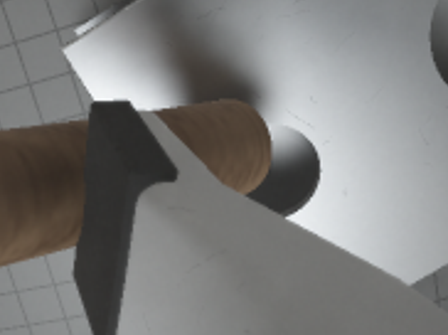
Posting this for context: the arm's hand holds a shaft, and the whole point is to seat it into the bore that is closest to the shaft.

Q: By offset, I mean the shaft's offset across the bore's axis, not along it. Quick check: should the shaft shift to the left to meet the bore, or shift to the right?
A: It should shift to the right.
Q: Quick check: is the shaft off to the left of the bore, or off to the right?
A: It's off to the left.
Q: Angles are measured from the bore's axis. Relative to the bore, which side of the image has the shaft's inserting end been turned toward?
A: Right
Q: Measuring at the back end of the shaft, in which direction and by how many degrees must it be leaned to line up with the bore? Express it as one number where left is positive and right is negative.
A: -30.1°
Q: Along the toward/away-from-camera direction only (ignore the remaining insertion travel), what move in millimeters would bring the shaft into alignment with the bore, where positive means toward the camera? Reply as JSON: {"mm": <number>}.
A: {"mm": -8}
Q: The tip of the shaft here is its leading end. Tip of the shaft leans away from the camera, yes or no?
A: Yes
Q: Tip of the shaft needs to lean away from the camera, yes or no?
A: No
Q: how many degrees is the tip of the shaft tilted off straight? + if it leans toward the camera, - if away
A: -16.2°
